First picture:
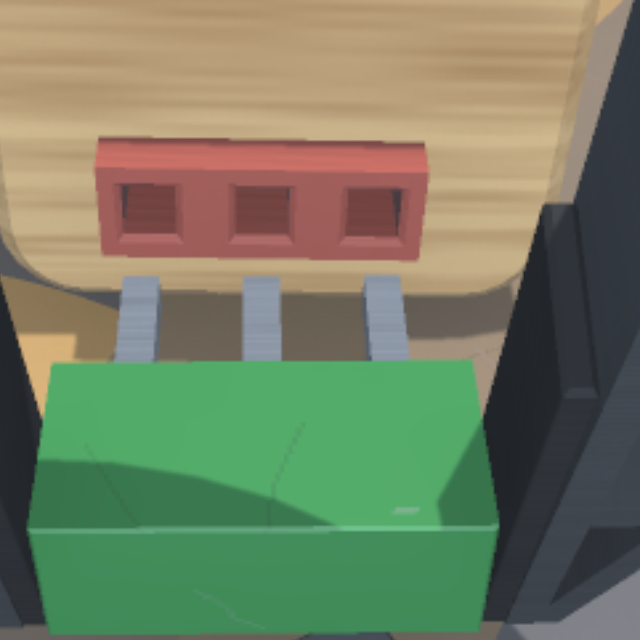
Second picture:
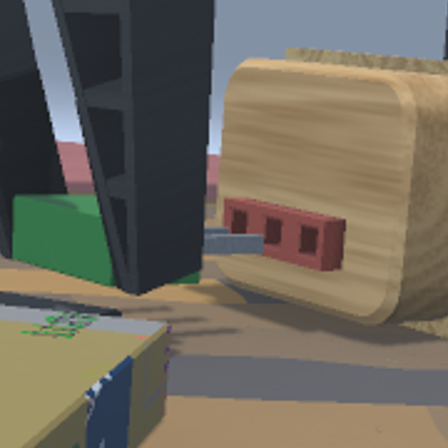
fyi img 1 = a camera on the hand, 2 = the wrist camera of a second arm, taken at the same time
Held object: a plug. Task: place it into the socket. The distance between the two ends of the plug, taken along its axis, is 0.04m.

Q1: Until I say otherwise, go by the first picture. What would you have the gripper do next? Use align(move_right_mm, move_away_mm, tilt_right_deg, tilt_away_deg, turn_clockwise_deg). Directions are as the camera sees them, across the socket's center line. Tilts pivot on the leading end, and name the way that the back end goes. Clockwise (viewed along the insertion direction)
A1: align(0.0, -0.4, 0, 0, 1)
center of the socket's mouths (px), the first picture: [261, 215]
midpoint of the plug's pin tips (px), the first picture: [261, 291]
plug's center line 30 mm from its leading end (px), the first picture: [263, 501]
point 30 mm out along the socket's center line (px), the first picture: [263, 401]
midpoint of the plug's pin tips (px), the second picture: [223, 235]
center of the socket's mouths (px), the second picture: [270, 233]
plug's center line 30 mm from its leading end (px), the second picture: [102, 238]
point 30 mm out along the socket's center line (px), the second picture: [155, 235]
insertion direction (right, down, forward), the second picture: [0.77, -0.06, 0.64]
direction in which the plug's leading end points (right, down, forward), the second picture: [0.77, -0.06, 0.64]
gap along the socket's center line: 12.7 mm
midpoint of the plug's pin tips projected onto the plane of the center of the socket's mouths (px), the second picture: [270, 234]
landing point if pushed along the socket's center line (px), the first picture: [261, 218]
